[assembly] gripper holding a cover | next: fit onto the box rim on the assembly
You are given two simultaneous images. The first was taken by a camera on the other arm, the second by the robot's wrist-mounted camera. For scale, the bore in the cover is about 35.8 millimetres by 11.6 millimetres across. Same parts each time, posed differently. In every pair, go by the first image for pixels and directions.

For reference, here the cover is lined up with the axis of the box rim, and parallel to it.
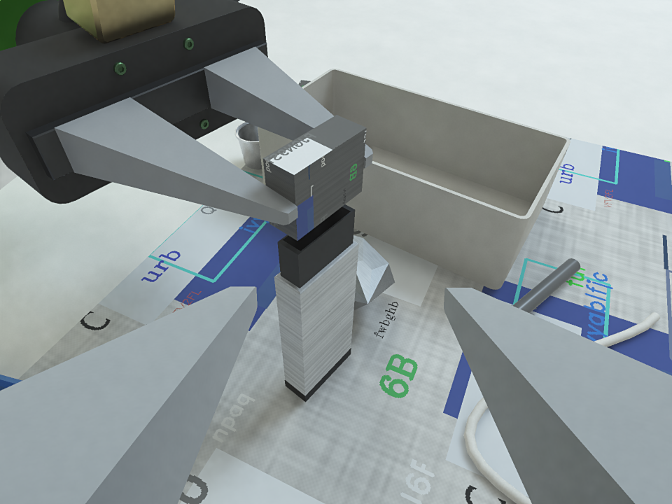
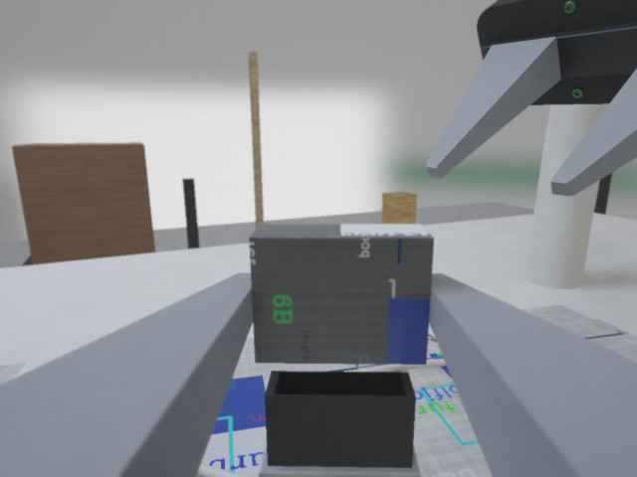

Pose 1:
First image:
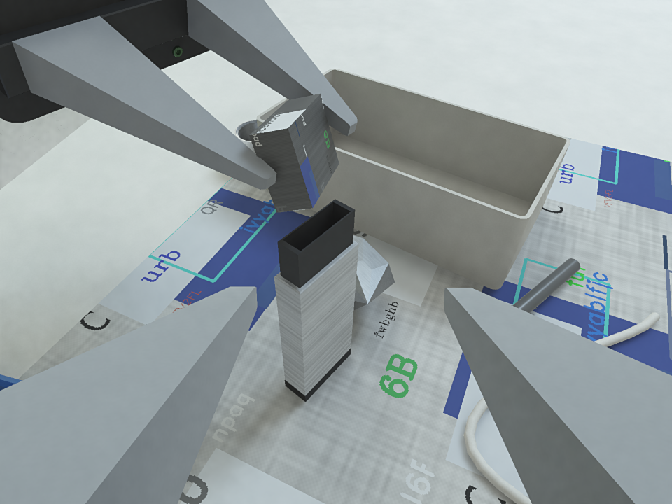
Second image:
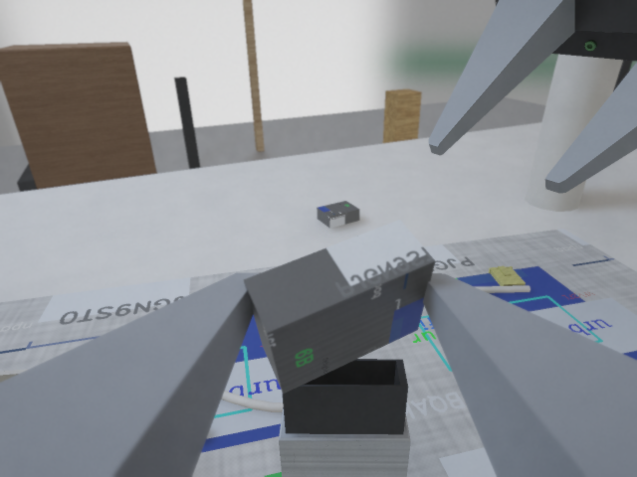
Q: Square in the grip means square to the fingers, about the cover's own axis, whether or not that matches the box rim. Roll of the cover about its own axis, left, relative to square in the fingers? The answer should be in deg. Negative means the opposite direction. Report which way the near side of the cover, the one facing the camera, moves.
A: -27
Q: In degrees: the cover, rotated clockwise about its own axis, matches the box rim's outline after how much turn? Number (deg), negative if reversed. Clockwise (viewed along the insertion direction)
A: +26
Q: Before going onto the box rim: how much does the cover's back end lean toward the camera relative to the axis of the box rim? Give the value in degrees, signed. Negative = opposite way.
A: -15
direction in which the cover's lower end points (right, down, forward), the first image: [0.25, 0.83, 0.50]

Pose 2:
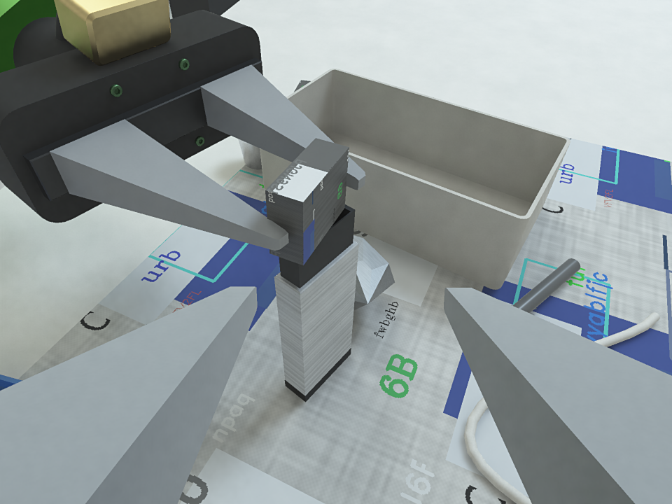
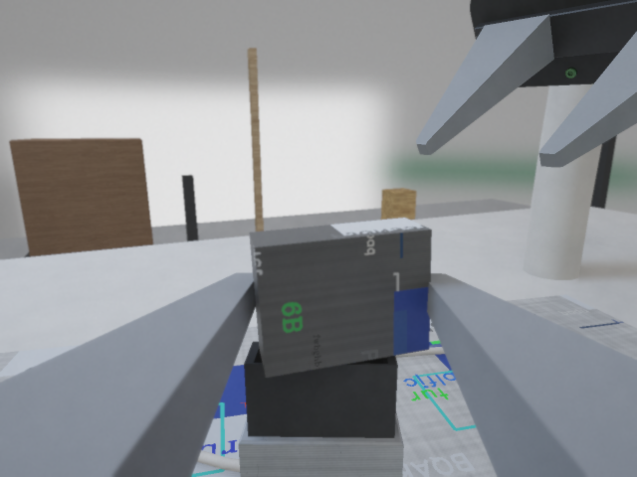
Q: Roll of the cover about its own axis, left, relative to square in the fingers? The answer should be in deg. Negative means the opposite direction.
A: -15
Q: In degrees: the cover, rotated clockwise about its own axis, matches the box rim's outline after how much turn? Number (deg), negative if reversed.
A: +15
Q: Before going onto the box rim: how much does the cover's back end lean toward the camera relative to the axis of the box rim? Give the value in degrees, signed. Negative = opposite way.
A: -2
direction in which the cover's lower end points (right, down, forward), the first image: [-0.05, 0.73, 0.69]
